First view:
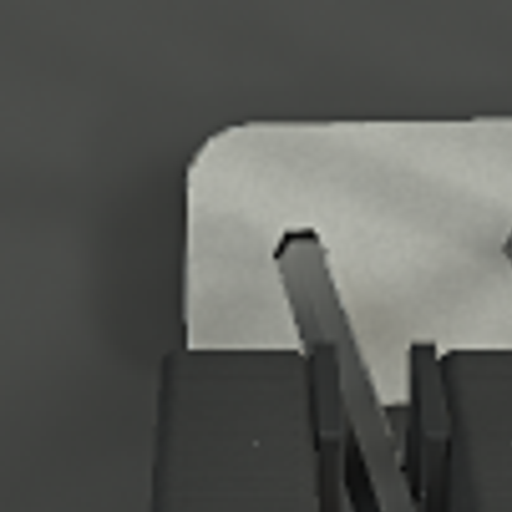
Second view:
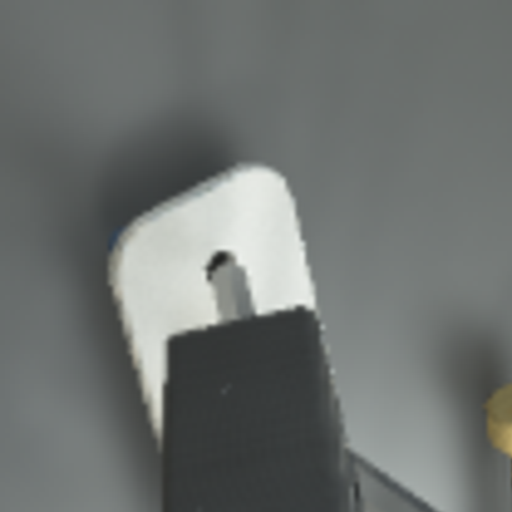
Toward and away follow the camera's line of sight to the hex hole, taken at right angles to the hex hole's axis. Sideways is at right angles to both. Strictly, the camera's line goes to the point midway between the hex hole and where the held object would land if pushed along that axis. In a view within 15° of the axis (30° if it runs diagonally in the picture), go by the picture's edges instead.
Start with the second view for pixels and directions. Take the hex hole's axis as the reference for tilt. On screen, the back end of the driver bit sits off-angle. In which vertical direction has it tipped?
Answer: Down

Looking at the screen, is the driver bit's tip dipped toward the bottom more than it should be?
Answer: No

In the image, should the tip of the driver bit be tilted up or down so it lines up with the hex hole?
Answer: down

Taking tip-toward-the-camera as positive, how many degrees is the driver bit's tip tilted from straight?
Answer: -15 degrees

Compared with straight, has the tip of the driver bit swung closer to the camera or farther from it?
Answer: farther
